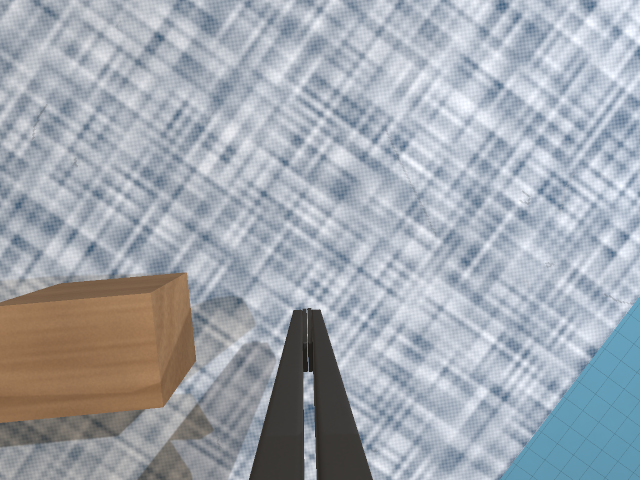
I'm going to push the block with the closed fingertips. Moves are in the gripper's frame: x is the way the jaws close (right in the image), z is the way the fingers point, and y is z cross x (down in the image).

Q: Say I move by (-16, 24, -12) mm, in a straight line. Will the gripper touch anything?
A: No

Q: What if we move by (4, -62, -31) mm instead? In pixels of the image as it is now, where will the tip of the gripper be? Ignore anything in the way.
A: (323, 203)

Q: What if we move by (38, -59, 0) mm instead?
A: (430, 164)

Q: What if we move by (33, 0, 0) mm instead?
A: (398, 319)

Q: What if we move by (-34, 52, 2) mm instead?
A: (228, 418)

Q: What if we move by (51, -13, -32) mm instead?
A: (486, 355)
